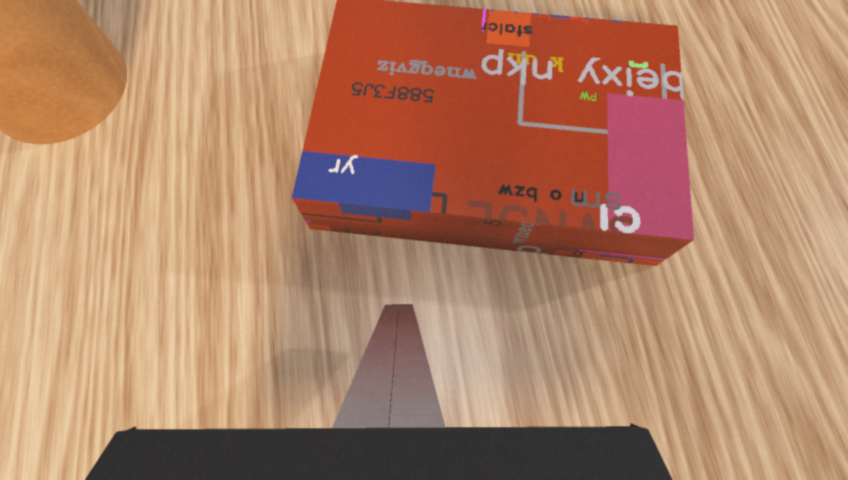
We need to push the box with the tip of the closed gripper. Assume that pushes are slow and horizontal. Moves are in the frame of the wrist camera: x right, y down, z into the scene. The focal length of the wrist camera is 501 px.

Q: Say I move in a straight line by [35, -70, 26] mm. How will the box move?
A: It slides along with almost no turn.

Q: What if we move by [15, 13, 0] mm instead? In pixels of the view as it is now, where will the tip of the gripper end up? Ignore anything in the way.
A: [438, 350]
